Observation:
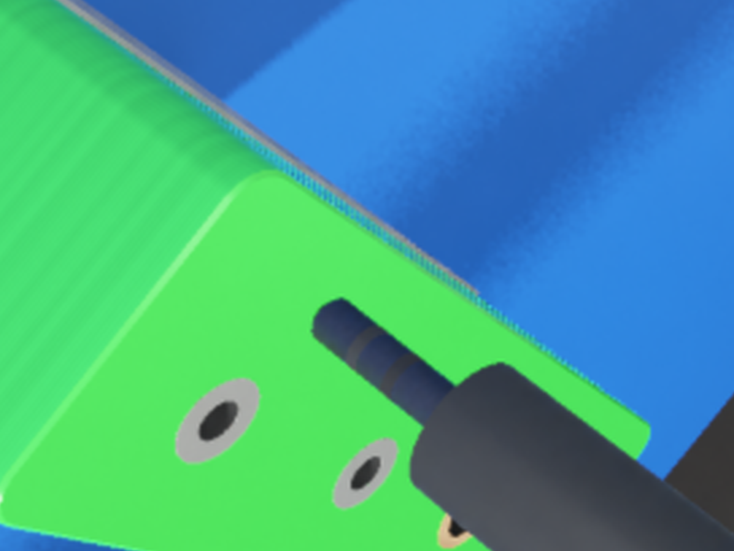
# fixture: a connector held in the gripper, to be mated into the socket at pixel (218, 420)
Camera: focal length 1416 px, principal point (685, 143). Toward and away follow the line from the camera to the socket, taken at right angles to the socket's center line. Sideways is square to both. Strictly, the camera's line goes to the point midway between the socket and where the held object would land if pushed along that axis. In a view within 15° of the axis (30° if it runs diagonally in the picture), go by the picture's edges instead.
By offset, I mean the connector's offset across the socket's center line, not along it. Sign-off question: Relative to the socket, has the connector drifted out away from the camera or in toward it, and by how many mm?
In toward the camera, 11.6 mm

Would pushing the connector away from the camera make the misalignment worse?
No

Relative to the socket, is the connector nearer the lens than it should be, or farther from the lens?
Nearer

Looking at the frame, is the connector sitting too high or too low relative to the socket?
Too high

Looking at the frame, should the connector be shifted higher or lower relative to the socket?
Lower
